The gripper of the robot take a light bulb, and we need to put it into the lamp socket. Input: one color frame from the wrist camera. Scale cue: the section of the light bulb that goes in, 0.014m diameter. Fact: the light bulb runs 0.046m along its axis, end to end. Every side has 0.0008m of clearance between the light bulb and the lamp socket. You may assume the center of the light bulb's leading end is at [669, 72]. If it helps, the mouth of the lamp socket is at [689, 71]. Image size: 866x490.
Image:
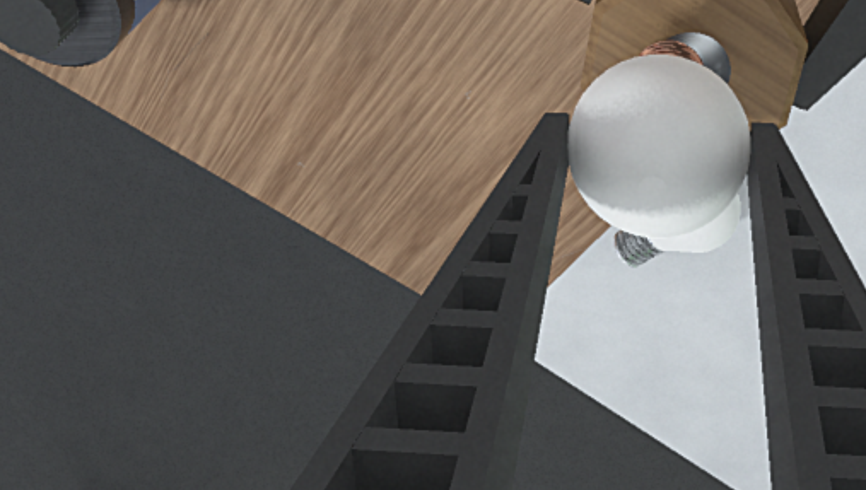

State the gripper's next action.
Tilt the light bulb's tail end 2° to the right, pivoting on its leading end. Shift the light bulb 3.9 mm to the right. Then push it straight in.
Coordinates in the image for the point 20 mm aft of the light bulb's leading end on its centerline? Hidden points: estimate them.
[662, 116]
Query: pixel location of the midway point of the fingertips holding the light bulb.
[658, 142]
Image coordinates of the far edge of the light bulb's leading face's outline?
[669, 105]
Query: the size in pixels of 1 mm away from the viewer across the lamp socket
4.9
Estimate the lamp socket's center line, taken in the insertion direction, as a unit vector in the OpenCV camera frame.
[0.05, -0.41, 0.91]
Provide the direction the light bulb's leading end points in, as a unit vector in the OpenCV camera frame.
[0.09, -0.41, 0.91]
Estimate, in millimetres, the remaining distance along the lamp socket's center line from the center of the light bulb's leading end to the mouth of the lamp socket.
0.8 mm
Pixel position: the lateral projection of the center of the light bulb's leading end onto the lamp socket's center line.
[689, 72]
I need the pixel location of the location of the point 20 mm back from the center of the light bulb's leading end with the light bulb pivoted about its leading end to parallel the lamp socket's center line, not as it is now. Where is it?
[667, 116]
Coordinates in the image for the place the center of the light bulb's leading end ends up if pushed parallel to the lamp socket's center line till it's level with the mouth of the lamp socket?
[669, 71]
